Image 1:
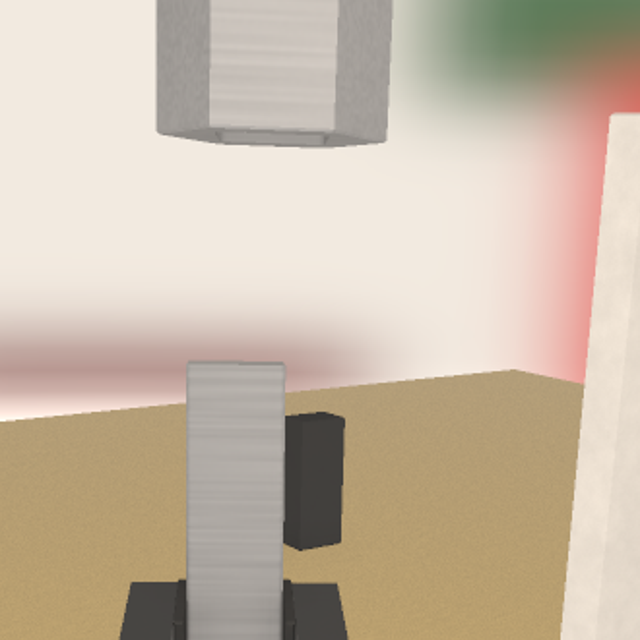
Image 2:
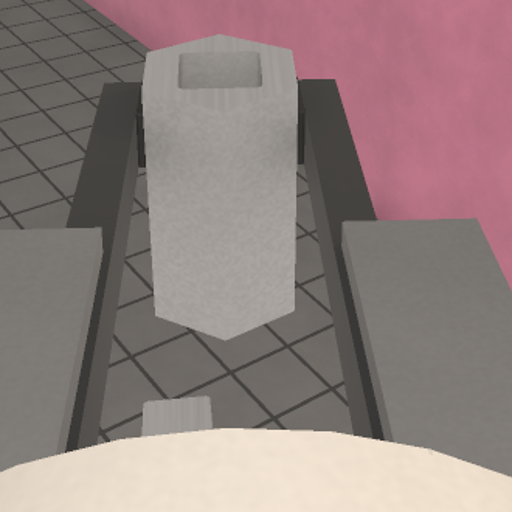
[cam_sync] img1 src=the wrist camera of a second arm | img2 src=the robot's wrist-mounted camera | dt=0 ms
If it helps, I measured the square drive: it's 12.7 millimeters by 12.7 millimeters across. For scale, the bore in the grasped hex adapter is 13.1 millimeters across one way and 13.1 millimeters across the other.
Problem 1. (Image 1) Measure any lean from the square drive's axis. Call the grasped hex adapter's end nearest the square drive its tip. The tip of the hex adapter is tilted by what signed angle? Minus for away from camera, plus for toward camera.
-3°

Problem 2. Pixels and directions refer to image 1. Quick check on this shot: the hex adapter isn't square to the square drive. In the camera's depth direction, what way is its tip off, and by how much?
Away from the camera, 3°

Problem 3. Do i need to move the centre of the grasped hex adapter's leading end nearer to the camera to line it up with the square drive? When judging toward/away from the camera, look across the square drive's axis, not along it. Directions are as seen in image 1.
No

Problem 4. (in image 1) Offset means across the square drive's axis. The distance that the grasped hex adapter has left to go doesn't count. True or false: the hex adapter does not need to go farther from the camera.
False
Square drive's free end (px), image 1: [236, 362]
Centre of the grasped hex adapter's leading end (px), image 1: [272, 138]
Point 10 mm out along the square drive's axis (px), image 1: [236, 285]
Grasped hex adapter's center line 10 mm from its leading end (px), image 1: [274, 49]
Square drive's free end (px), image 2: [176, 423]
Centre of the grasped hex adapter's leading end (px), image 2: [224, 289]
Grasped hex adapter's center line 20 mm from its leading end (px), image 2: [222, 194]
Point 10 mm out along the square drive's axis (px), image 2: [171, 383]
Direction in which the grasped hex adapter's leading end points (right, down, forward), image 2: [-0.01, 0.89, 0.45]
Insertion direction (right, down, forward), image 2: [0.04, 0.89, 0.46]
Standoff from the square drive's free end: 27 mm
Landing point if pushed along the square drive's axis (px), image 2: [233, 401]
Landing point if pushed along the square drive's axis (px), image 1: [269, 367]

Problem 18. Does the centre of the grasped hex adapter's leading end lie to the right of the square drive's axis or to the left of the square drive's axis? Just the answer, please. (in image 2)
Right

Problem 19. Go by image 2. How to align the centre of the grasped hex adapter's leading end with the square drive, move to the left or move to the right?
Left
